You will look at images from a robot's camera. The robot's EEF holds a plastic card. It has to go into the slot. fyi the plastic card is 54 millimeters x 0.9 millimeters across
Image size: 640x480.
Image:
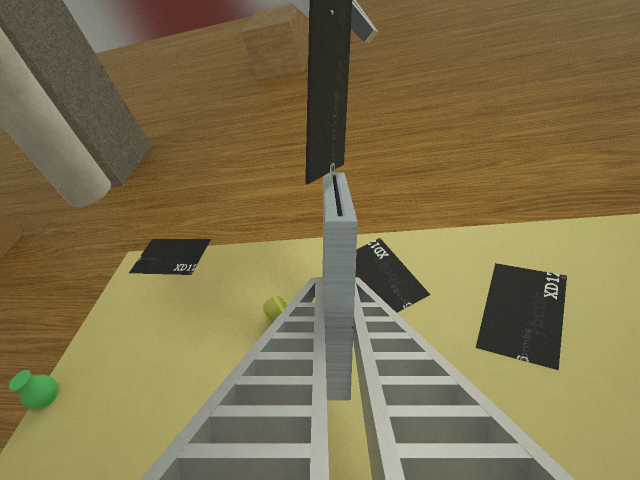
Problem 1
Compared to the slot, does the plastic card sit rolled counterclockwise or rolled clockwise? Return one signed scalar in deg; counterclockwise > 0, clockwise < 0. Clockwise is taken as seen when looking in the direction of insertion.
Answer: -14

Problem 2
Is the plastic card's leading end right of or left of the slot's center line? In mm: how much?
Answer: left, 3.1 mm

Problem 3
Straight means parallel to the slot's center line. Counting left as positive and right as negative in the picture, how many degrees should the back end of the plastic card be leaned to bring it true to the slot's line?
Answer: 2°

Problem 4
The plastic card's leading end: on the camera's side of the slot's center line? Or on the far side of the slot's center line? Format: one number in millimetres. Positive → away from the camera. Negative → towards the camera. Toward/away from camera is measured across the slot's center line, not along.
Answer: +1.3

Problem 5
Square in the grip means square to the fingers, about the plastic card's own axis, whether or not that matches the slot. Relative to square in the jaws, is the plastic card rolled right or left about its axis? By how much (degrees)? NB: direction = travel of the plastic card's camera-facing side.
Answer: right, 16°

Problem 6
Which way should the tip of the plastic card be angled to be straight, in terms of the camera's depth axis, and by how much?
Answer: Away from the camera, 5°

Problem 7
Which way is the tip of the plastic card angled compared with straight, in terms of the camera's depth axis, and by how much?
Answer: Toward the camera, 5°

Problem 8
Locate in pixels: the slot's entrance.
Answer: [336, 191]

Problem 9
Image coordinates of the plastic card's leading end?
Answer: [328, 172]

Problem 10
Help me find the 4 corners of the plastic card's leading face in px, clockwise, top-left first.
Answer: [306, 183], [341, 165], [343, 165], [309, 183]

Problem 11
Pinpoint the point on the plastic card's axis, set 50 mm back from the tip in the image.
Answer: [334, 12]

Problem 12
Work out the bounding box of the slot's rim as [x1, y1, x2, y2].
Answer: [332, 174, 343, 214]

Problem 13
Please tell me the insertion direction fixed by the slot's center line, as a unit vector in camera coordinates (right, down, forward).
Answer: [0.00, 0.93, 0.37]

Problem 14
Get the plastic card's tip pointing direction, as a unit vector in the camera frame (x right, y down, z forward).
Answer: [-0.03, 0.95, 0.30]
